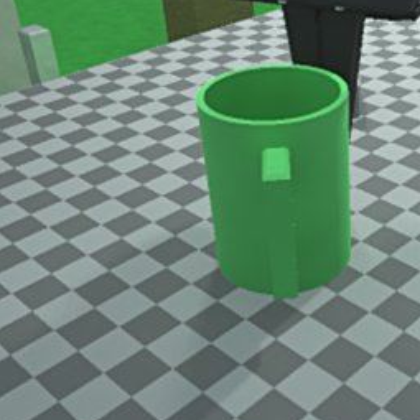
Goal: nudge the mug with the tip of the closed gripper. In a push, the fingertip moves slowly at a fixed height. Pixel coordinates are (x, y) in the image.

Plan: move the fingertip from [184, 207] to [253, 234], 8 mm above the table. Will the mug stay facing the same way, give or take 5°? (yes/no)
yes

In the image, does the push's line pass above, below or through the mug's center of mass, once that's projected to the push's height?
Through it

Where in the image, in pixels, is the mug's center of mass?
[280, 193]

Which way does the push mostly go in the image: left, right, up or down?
right
